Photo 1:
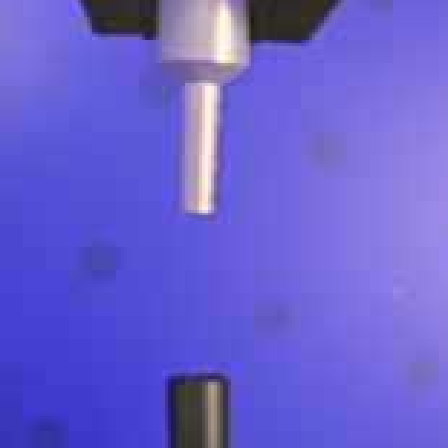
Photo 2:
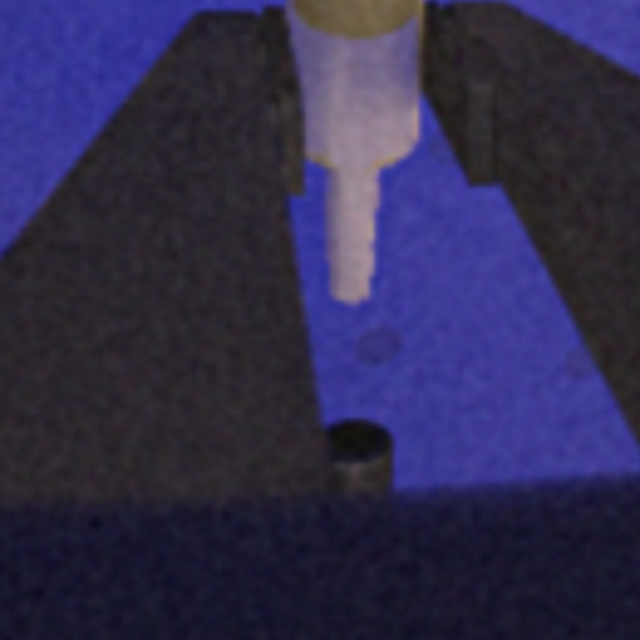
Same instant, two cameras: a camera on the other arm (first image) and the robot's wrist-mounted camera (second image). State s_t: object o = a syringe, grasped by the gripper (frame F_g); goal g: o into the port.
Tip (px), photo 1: (197, 211)
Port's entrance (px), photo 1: (197, 376)
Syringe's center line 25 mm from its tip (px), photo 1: (202, 40)
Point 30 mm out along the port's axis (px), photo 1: (195, 177)
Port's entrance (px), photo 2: (353, 440)
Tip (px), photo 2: (349, 288)
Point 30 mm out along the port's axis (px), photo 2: (345, 224)
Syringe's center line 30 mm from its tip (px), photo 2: (354, 56)
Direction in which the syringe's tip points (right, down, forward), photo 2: [0.03, 0.82, 0.57]
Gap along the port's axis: 24.4 mm
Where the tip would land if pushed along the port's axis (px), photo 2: (356, 462)
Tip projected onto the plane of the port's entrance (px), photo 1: (199, 378)

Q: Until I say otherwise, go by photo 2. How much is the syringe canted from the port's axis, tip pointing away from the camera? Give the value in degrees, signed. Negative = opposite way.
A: +10

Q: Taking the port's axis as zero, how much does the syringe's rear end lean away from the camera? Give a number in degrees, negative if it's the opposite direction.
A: -10

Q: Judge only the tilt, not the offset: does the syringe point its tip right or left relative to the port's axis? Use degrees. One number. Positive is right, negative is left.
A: -3

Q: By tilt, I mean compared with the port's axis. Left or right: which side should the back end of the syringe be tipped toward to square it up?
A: Left

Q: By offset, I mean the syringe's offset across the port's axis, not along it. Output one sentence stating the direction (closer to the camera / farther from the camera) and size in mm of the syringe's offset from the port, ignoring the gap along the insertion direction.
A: The syringe is 3.9 mm closer to the camera.

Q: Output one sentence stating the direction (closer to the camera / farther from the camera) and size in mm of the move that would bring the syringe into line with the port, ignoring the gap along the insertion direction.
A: Move it 3.9 mm farther from the camera.

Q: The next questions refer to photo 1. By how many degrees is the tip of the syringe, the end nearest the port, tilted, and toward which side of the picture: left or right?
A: 3° to the left
